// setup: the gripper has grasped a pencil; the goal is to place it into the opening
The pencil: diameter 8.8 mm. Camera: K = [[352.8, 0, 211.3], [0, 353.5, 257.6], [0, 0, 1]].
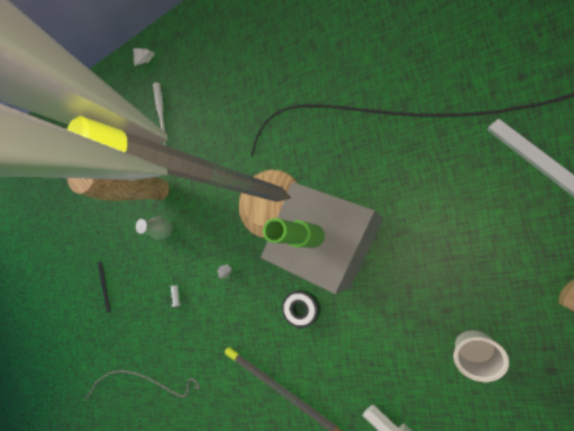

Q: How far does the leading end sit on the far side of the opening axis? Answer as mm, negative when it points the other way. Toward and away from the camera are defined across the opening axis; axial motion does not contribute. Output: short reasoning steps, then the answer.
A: Leading end at (290, 197), opening at (274, 230)
Gap along the axis ≈ 0.2 mm
Pushed straight in, it lands at (290, 197)
Its miss has a component of 6.4 px toward the camera
Scale that way ≈ 1.54 px/mm
Offset = 6.4 / 1.54 = 4.2 mm
So: -4.2
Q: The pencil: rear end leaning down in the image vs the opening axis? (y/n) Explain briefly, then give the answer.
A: Leading end at (290, 197)
50 mm back along its center line: (251, 186)
If it were straight, that would be at (254, 183)
The difference has a component of 2.8 px down in the image
At about 2.12 px/mm, that's 2.8 / 2.12 = 1.3 mm
Its rear end leans asin(1.3 / 50) = 1° that way, so its leading end points up in the image
So: yes
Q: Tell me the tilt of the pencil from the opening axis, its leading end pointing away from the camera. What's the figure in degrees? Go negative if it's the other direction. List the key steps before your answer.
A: If it were straight, the pencil would be seen about 21° from end-on
It's seen about 23° from end-on
Its rear end leans 23 - 21 = 2° away from the camera, so its leading end points toward the camera
So: -2
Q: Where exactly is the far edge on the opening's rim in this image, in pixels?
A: (265, 227)
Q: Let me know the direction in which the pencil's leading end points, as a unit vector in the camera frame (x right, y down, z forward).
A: [0.56, -0.03, 0.83]
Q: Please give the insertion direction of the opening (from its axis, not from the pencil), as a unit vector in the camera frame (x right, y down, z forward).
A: [0.53, -0.01, 0.85]
